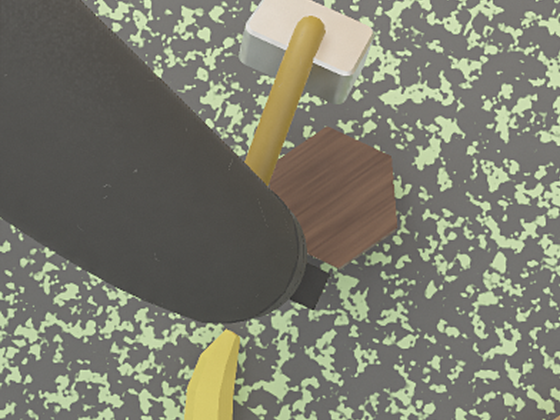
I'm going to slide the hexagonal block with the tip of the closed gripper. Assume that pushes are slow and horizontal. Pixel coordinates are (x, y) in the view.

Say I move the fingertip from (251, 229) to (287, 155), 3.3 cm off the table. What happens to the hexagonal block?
It slides, and turns clockwise by about 25° (seen from above).
